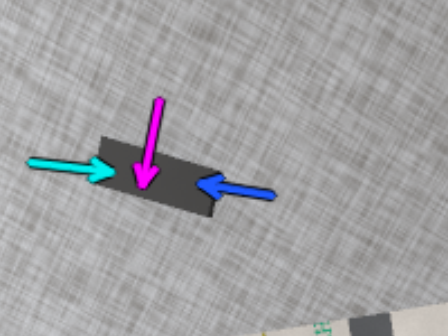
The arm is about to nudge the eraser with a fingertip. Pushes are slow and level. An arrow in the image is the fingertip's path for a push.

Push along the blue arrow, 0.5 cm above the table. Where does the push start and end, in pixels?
From (271, 195) to (201, 184)

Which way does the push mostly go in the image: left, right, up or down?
left

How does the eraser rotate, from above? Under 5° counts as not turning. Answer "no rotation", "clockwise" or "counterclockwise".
no rotation
